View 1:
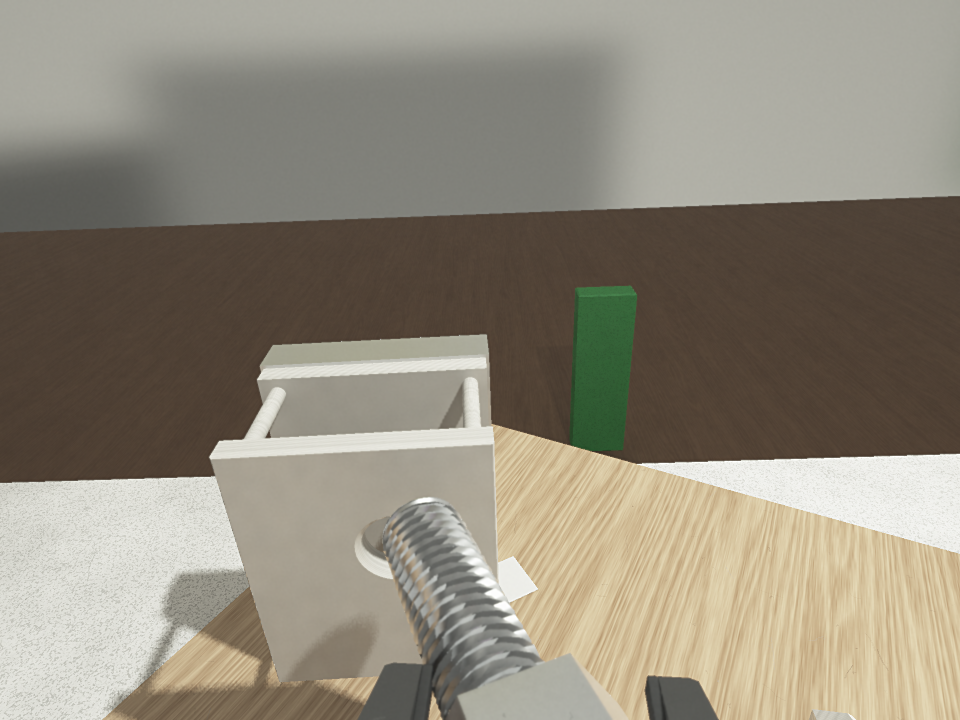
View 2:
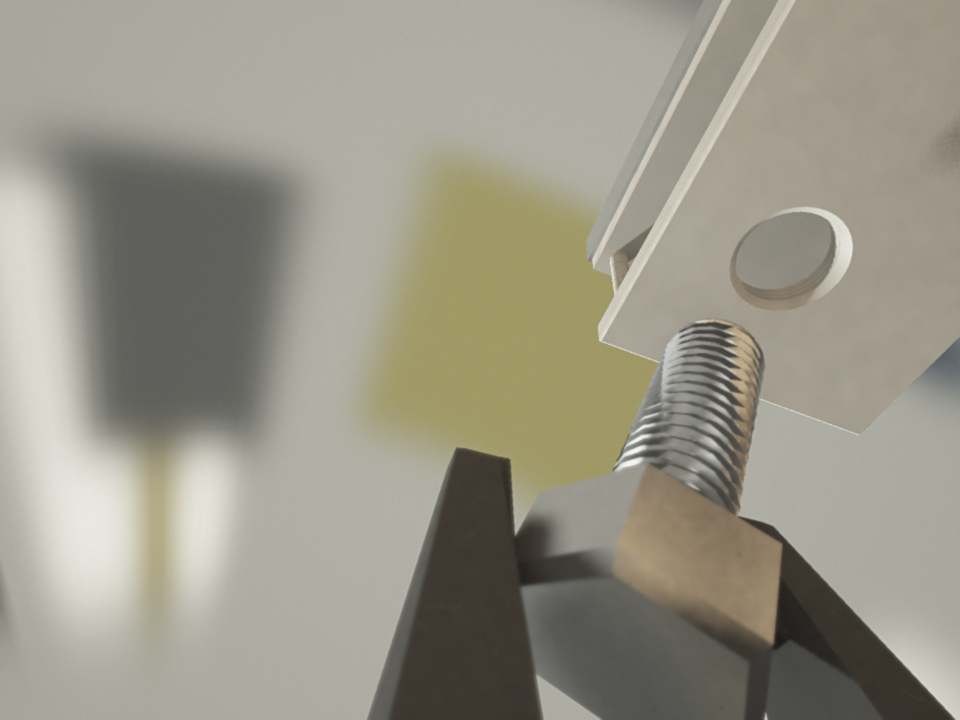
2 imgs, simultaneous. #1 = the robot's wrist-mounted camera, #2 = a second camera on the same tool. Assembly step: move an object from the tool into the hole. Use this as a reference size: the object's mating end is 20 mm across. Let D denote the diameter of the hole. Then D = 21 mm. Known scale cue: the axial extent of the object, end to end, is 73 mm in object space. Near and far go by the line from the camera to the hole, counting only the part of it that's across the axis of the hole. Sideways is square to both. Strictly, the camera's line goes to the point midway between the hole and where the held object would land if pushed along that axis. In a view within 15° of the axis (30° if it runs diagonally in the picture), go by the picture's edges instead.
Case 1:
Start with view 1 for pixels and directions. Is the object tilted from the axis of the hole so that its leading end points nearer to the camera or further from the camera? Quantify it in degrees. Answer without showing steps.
9° further
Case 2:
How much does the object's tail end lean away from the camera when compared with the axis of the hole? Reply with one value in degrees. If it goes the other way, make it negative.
-9
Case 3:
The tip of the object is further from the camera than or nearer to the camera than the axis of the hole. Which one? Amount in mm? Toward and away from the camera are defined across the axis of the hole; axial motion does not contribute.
21.4 mm nearer
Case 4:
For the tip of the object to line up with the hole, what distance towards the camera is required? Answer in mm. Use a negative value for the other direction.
-21.4
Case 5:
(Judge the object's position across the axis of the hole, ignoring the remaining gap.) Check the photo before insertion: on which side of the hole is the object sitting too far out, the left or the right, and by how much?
The right, 5.5 mm
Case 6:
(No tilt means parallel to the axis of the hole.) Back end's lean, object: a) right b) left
a
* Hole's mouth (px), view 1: (398,548)
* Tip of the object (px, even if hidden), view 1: (421,530)
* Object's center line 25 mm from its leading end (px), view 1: (453,602)
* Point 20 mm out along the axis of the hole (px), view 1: (391,608)
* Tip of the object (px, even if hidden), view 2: (714,357)
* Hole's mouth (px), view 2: (789,261)
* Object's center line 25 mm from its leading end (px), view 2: (692,426)
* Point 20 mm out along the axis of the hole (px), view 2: (822,308)
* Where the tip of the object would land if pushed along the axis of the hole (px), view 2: (701,322)
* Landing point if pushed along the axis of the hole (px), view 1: (423,490)
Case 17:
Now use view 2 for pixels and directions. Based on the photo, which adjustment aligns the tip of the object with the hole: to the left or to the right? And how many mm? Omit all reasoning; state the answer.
21.6 mm right
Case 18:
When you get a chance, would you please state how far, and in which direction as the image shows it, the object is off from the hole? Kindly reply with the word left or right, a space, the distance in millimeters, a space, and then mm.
left 21.6 mm
